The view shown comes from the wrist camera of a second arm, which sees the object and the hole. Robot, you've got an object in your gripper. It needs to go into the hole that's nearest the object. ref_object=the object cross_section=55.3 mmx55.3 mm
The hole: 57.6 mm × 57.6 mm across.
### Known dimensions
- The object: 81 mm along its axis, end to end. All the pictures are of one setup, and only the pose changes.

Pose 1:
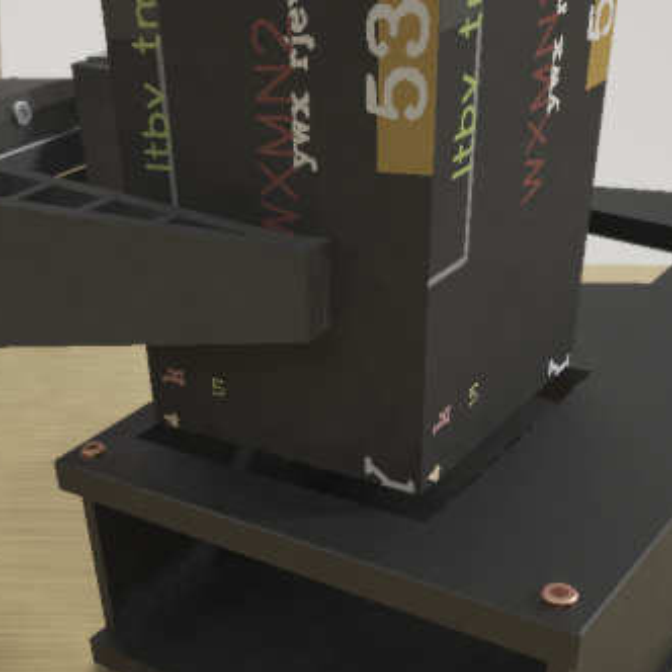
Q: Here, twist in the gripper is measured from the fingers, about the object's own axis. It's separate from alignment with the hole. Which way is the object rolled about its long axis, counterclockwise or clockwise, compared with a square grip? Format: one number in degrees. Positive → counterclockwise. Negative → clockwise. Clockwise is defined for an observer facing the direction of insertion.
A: 0

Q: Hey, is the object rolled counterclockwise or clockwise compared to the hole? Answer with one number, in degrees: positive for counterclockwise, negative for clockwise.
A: 0

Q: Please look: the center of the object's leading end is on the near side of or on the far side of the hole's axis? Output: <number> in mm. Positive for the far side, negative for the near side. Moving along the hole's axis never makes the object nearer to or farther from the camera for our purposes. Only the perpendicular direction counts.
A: 0.0
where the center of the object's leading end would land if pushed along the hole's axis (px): (361, 404)

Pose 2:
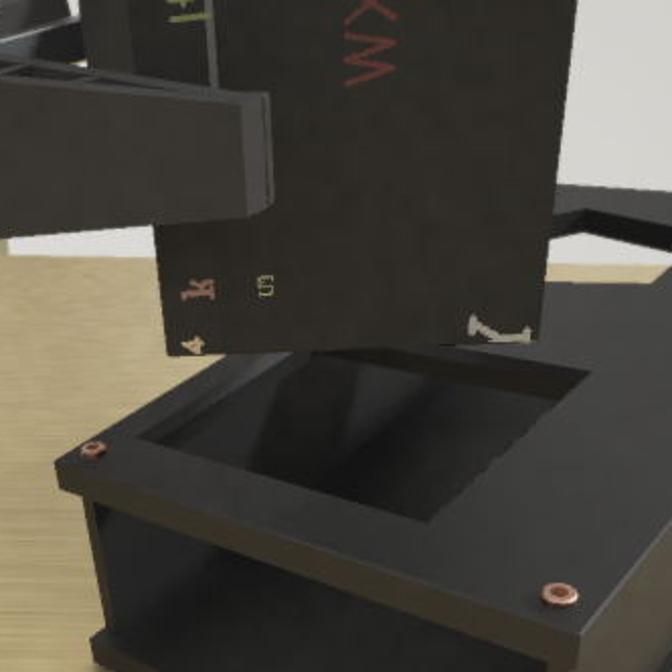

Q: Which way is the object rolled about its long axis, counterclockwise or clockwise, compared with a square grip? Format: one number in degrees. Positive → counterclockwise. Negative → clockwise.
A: 31

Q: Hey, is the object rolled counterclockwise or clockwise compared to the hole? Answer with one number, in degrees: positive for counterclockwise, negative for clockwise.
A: 31

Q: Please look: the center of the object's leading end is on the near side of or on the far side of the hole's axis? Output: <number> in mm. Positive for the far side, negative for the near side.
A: -3.3
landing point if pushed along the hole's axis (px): (351, 413)

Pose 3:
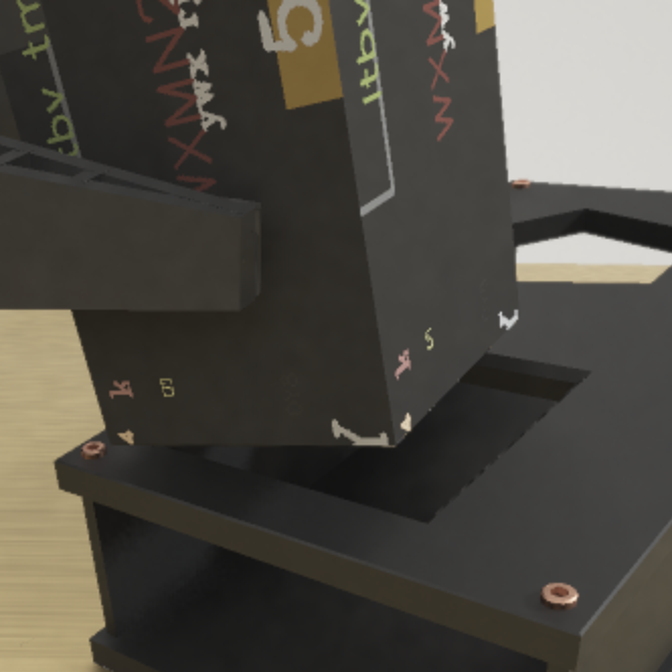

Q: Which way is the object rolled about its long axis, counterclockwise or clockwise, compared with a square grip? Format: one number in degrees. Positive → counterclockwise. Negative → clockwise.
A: 0

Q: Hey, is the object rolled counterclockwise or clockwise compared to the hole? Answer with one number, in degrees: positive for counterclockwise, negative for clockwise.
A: 7

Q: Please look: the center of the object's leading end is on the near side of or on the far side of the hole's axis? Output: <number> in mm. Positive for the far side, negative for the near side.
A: -5.7
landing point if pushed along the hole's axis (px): (317, 420)

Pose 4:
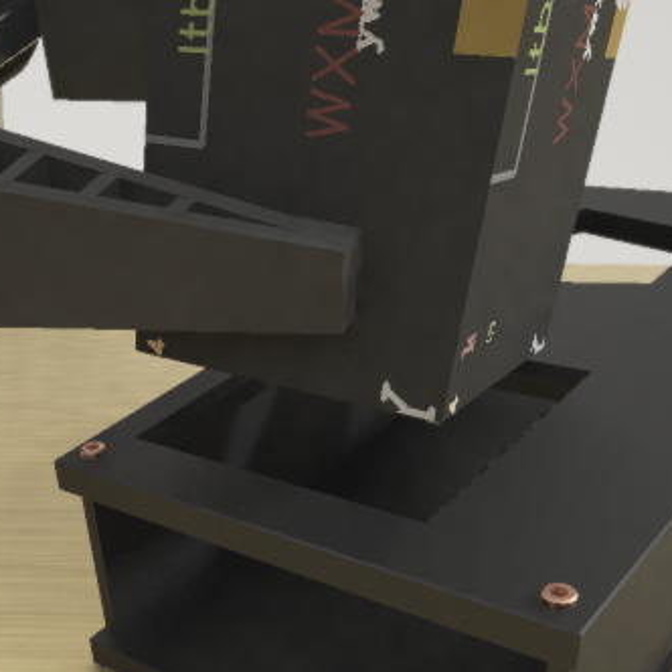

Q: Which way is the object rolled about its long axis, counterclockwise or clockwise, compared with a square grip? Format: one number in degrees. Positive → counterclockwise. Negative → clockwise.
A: -1

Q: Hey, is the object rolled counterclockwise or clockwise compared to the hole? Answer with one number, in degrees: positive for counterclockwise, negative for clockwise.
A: 7

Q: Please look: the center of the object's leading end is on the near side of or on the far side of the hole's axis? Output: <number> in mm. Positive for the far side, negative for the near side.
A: -2.4
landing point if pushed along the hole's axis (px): (347, 411)

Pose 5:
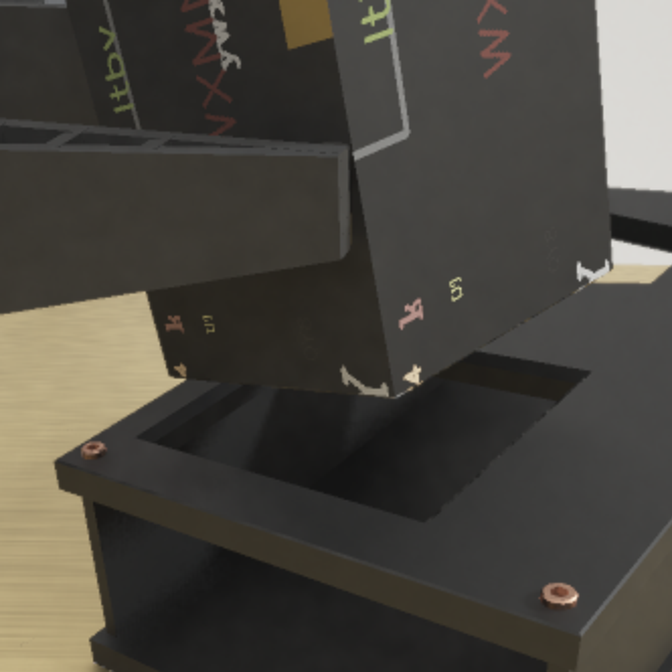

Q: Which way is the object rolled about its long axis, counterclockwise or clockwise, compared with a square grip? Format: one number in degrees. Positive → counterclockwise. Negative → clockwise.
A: -25

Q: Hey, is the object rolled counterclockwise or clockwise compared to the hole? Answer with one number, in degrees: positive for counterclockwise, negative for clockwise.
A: -10

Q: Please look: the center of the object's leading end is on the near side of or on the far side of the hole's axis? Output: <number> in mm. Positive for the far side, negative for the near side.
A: -1.1
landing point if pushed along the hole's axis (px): (378, 406)

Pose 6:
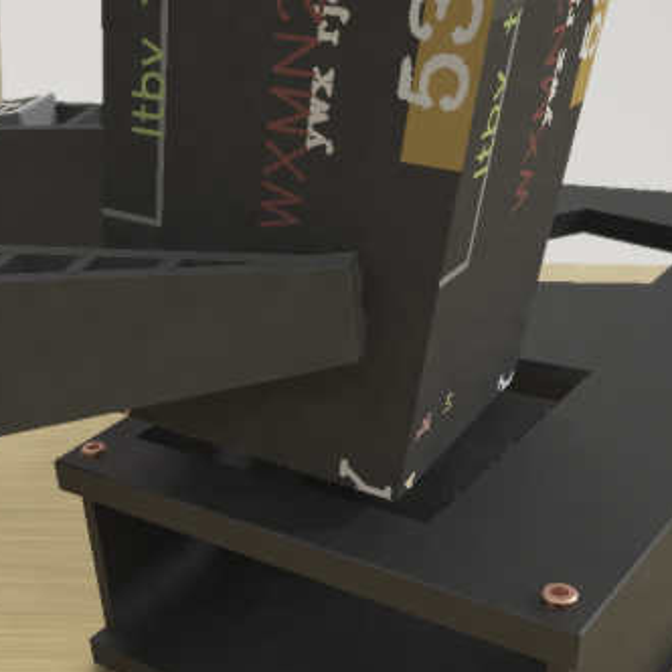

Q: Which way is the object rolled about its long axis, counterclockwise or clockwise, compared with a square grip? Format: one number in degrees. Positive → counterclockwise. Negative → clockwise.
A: -11

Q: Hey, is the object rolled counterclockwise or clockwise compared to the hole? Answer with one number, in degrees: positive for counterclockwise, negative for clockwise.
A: 7

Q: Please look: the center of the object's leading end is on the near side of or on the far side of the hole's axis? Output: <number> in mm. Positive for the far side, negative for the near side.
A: -6.0
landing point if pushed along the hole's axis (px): (315, 421)

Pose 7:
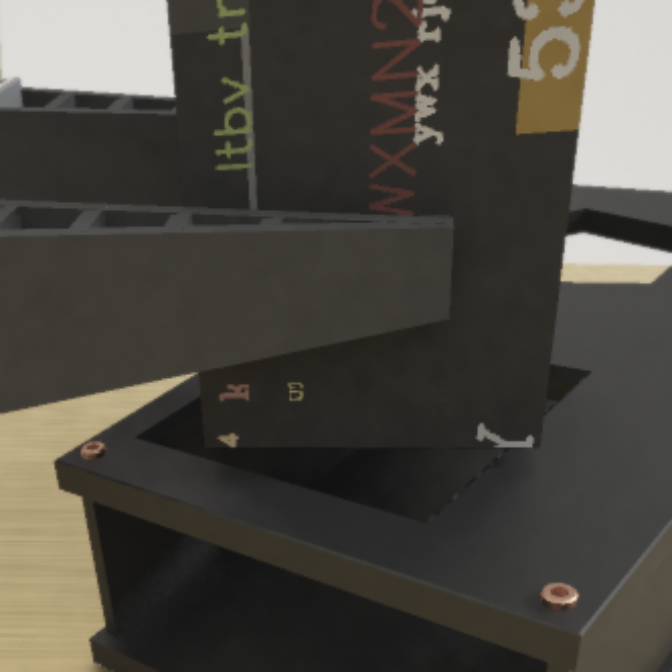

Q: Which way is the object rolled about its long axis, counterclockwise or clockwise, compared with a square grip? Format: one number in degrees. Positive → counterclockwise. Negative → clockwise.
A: 0

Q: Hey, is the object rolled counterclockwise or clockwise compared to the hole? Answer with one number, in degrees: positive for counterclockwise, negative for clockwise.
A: 29

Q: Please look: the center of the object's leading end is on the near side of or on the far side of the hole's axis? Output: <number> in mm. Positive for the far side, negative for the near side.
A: 4.2
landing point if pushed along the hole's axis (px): (373, 394)

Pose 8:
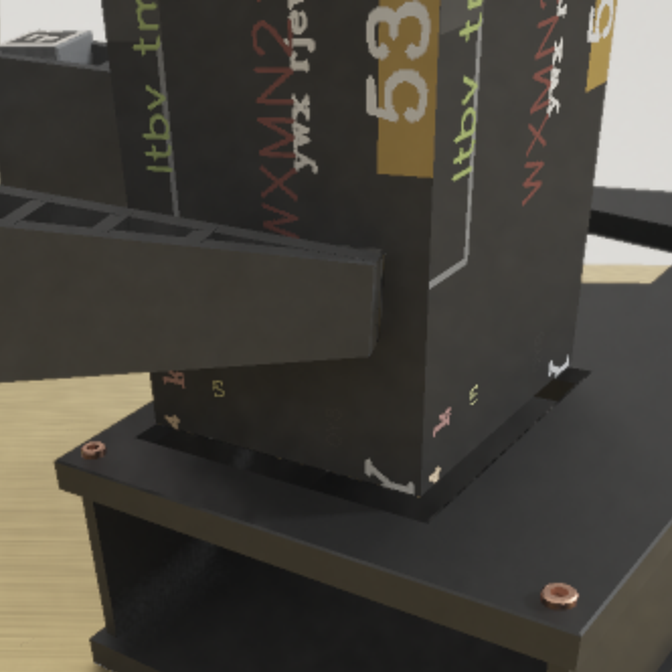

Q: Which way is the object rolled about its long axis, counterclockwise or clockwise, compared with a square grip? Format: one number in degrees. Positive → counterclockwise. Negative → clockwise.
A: -16

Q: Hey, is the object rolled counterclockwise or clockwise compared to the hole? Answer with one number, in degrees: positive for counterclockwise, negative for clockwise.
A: 0

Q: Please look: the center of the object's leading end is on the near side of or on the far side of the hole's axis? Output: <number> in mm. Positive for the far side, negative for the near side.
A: 0.0
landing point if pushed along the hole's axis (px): (362, 404)
